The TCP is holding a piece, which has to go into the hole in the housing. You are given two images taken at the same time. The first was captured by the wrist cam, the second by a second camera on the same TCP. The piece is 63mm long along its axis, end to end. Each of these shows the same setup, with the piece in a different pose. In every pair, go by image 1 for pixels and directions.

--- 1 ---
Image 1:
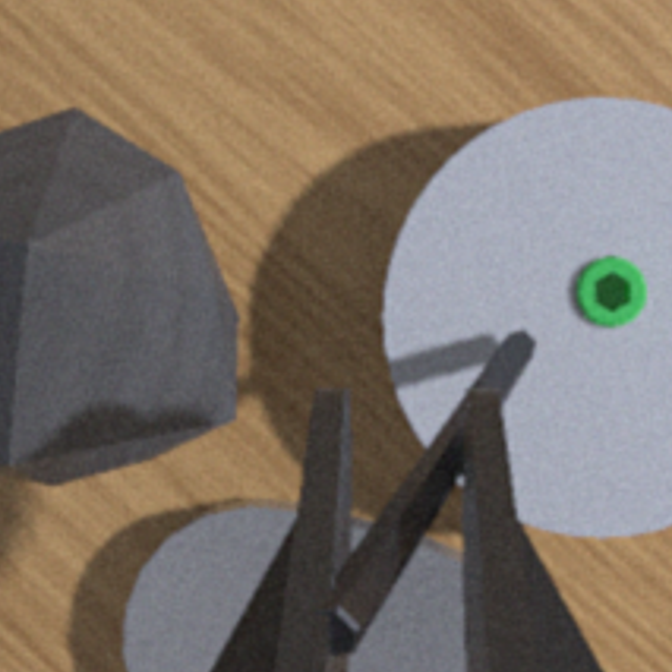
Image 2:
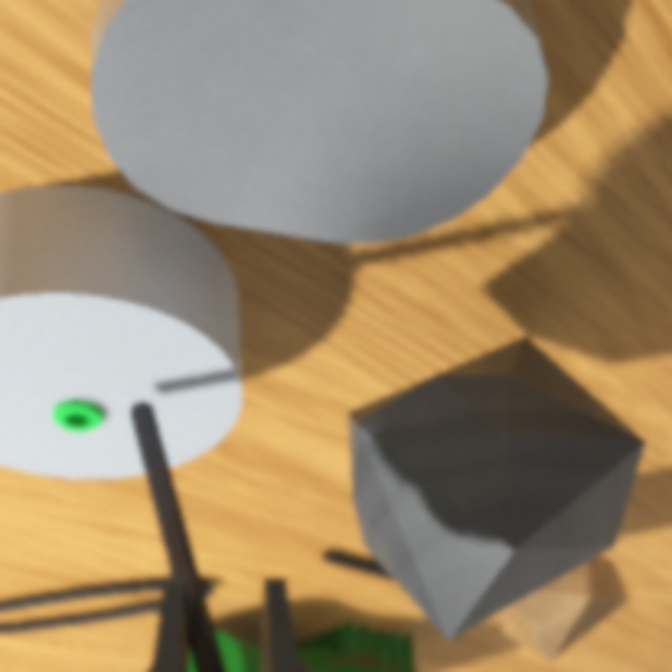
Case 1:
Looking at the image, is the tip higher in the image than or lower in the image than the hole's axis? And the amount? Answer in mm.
lower, 5 mm
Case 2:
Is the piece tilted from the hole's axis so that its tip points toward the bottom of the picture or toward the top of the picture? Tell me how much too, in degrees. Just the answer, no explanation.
up, 11°
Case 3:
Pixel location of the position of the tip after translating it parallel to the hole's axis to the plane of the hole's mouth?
(519, 343)
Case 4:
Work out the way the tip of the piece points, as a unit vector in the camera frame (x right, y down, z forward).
[0.24, -0.31, 0.92]

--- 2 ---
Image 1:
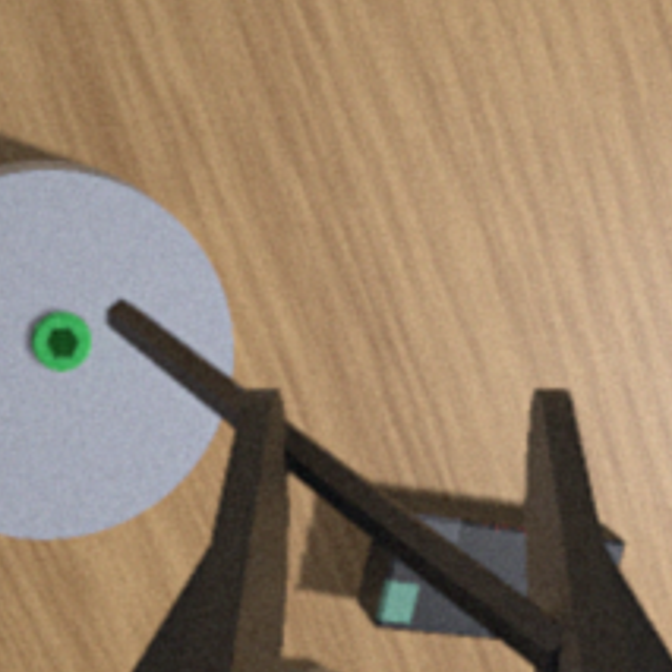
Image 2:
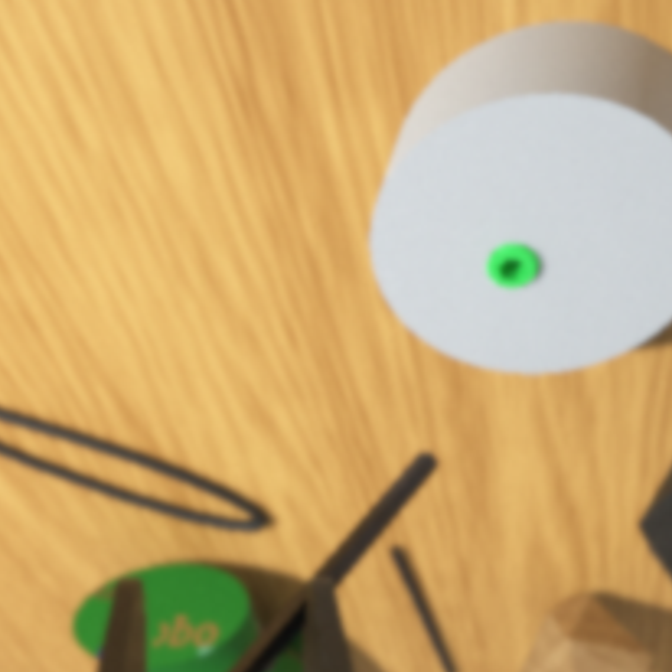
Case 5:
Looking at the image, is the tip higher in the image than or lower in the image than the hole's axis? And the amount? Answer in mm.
higher, 8 mm
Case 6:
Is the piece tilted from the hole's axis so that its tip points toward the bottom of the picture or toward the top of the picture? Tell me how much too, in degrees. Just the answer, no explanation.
up, 10°
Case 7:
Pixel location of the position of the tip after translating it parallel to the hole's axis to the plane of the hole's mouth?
(97, 267)
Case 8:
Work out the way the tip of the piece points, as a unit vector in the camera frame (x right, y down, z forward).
[-0.58, -0.39, 0.72]

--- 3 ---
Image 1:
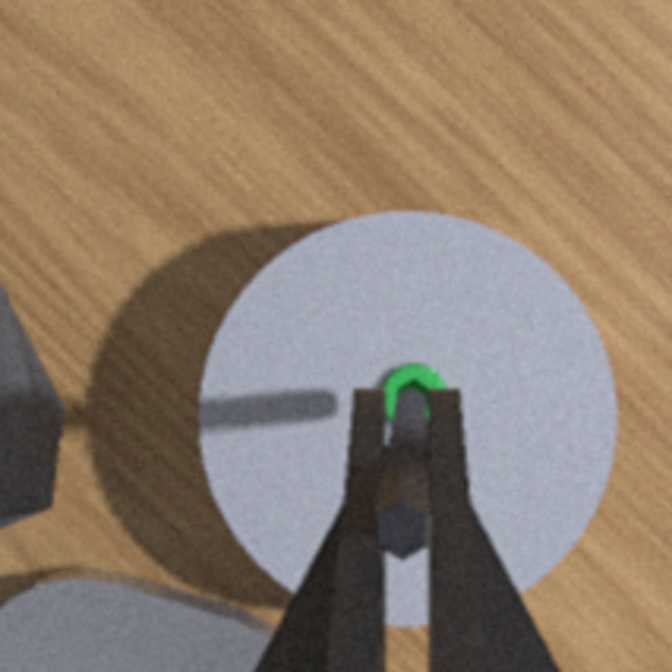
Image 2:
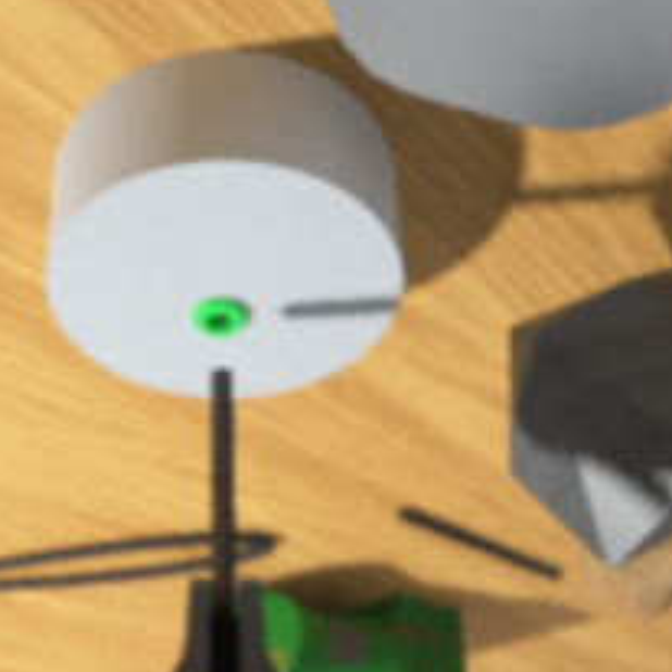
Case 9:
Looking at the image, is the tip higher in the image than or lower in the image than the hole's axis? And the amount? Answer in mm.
0 mm
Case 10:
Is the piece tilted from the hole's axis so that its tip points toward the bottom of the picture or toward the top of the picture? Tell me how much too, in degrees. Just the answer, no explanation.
0°
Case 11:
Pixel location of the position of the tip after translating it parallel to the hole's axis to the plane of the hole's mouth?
(410, 396)
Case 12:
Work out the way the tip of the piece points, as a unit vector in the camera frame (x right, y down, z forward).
[0.01, -0.12, 0.99]

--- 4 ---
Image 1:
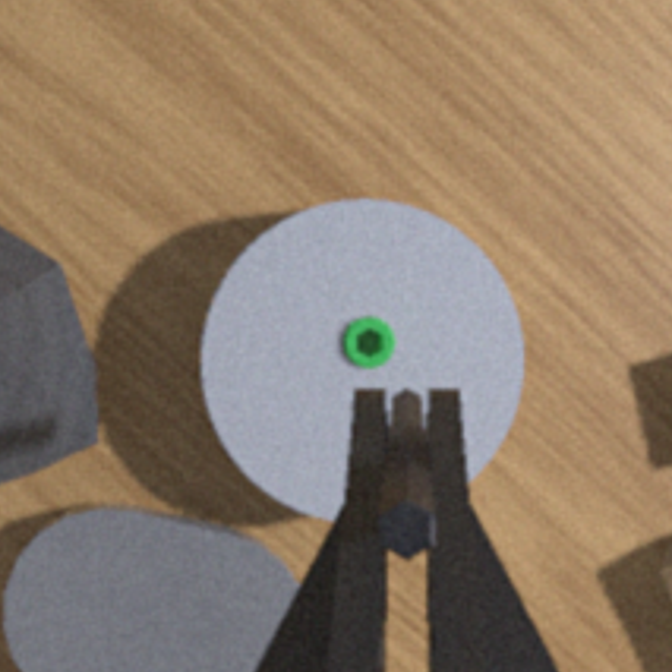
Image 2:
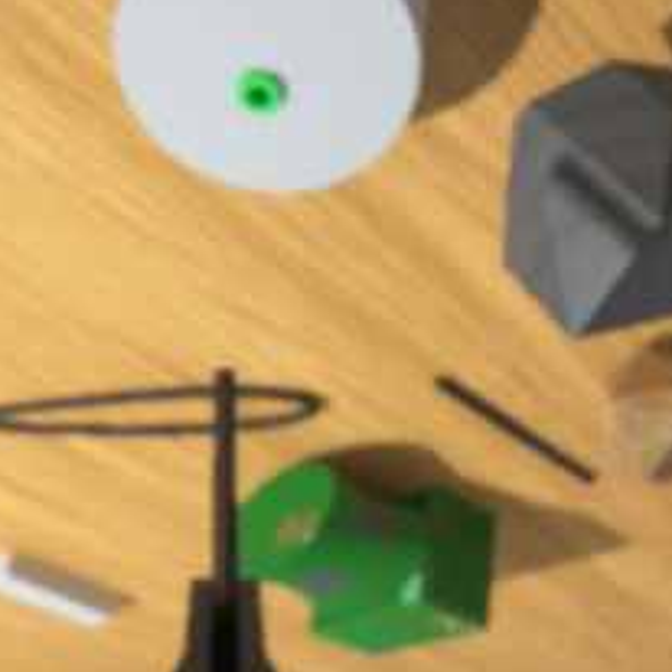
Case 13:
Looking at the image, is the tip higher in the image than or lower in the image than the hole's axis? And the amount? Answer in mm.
lower, 4 mm
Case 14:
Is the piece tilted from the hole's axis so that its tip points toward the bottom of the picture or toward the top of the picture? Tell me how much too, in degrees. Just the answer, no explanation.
up, 1°
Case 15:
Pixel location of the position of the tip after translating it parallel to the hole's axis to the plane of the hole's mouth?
(348, 370)
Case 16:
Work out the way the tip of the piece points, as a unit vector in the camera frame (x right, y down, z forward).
[0.00, -0.12, 0.99]

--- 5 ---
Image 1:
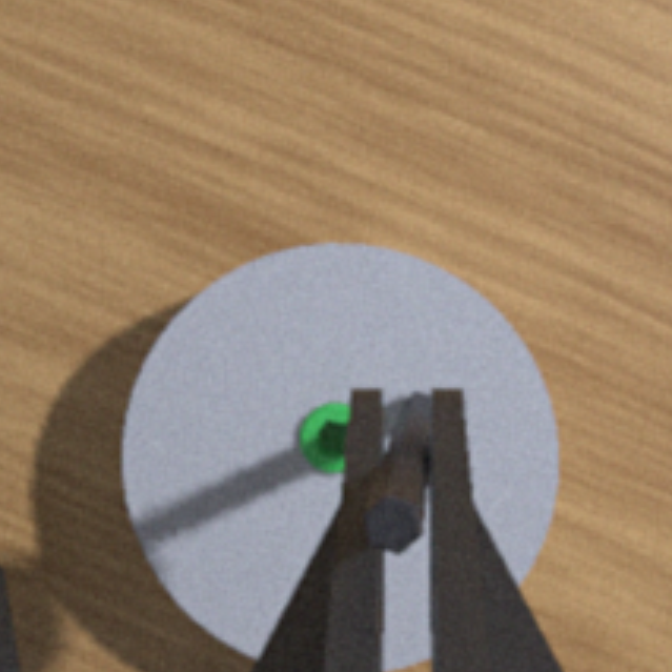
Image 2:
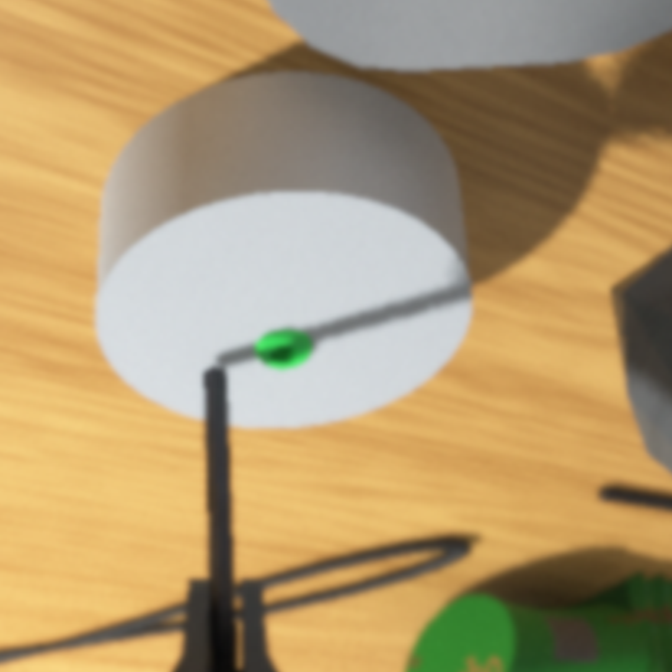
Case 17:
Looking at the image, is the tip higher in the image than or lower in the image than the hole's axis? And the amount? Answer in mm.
higher, 3 mm
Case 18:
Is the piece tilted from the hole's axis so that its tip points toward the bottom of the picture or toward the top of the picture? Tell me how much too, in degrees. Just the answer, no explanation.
0°
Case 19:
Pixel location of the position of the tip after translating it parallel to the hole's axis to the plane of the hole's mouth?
(419, 406)
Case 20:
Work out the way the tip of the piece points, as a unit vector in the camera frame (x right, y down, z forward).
[0.03, -0.12, 0.99]
